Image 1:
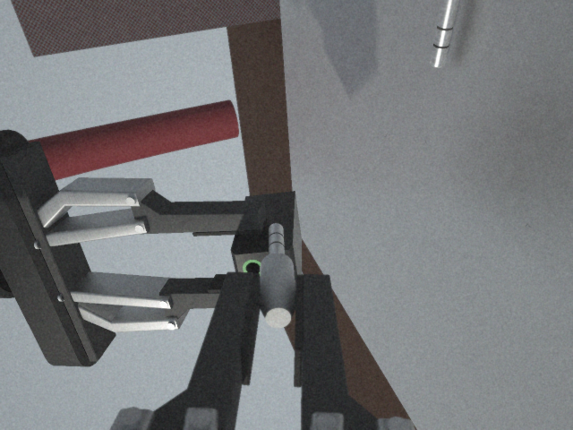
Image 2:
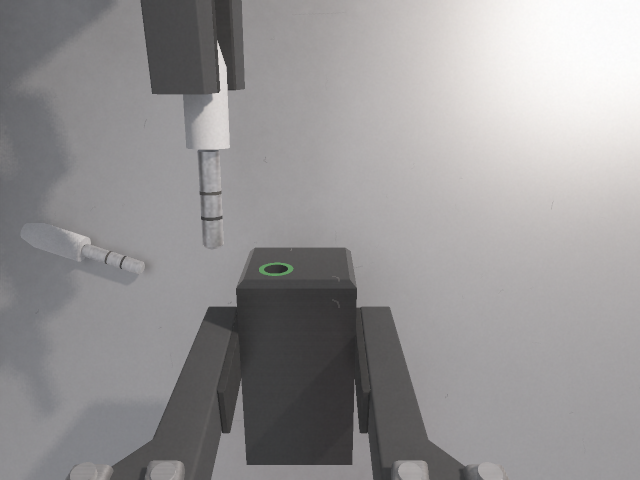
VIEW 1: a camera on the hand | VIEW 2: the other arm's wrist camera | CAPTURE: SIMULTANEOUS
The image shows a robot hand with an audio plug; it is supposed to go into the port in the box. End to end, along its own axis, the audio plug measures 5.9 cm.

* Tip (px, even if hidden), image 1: [275, 228]
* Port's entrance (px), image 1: [253, 268]
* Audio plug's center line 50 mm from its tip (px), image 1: [277, 300]
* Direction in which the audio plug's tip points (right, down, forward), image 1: [-0.03, -0.45, 0.89]
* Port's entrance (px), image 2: [276, 269]
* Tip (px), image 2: [213, 247]
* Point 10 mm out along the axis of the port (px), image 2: [275, 235]
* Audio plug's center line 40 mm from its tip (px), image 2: [206, 112]
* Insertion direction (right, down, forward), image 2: [0.00, 0.95, 0.33]
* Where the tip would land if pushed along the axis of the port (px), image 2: [213, 252]
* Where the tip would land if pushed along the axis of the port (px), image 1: [276, 226]

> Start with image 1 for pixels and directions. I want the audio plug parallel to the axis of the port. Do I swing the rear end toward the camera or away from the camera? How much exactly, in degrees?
Away, 1°

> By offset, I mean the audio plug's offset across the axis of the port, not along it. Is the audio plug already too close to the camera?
Yes

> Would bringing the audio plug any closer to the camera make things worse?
Yes

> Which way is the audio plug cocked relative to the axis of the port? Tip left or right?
Left

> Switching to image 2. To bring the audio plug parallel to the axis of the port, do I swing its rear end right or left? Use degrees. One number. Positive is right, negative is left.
-1

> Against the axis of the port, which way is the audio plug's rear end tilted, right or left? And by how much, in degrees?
Right, 1°
